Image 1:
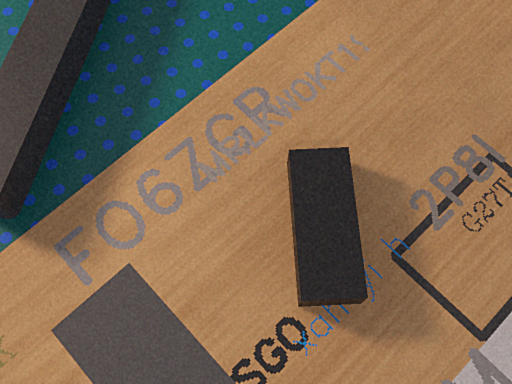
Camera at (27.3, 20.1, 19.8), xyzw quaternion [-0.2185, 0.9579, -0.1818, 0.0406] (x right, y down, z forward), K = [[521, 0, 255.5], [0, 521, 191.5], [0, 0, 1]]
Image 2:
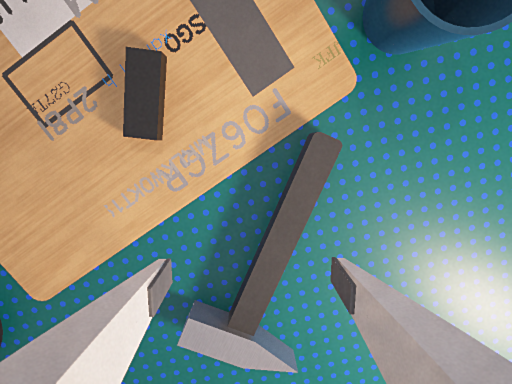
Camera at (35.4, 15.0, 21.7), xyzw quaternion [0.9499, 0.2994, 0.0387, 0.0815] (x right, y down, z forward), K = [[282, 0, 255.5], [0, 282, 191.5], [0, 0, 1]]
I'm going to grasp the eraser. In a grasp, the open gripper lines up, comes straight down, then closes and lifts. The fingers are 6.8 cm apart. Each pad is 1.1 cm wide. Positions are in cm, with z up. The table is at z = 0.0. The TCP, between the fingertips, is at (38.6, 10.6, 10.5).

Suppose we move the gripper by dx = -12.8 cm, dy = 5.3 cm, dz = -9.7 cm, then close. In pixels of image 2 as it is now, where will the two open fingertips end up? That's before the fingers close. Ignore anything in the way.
(91, 48) and (191, 49)

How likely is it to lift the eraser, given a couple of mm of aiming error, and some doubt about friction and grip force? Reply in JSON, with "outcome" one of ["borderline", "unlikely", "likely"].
{"outcome": "likely"}
